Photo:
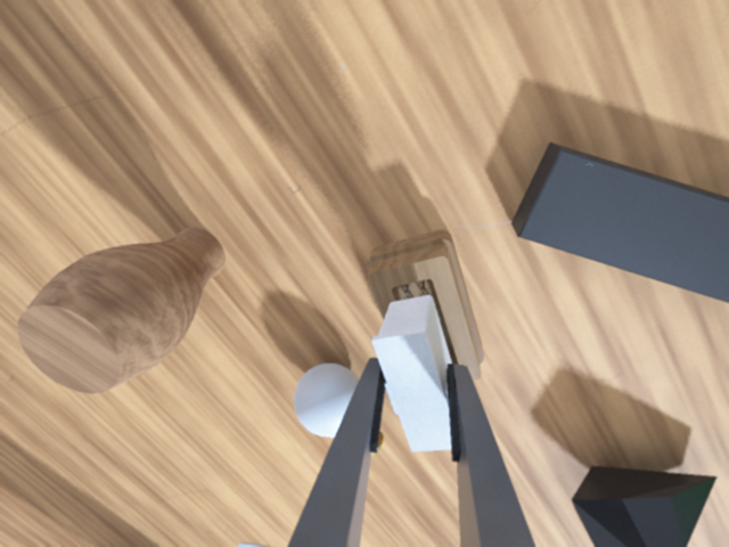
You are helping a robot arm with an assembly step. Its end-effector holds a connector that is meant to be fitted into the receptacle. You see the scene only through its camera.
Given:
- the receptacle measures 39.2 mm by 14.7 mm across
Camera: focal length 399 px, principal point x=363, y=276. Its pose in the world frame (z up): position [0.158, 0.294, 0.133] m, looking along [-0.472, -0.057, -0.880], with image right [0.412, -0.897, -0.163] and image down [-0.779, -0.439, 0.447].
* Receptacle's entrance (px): x=426, y=329
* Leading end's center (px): x=425, y=348
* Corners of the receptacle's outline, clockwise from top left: x=390, y=287, x=431, y=278, x=459, y=367, x=422, y=374
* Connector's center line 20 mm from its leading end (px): x=419, y=387
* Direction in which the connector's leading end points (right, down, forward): [0.23, -0.40, 0.89]
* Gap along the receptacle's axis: 11.7 mm
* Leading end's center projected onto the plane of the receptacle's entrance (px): x=426, y=329
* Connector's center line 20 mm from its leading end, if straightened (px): x=423, y=390
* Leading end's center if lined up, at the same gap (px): x=425, y=348
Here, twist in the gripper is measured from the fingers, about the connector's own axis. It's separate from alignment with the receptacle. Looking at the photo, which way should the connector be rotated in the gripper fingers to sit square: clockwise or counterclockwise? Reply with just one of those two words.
clockwise
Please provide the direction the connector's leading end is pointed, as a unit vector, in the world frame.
[-0.01, -0.08, -1.00]
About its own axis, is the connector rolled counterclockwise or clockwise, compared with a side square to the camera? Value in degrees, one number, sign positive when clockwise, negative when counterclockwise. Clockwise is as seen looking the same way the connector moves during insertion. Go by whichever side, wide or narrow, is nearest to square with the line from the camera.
-23
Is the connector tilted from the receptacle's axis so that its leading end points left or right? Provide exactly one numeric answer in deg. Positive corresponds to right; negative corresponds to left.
4
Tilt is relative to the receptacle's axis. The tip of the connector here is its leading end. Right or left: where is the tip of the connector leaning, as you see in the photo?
right
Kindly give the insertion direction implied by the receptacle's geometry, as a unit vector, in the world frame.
[0.00, 0.00, -1.00]
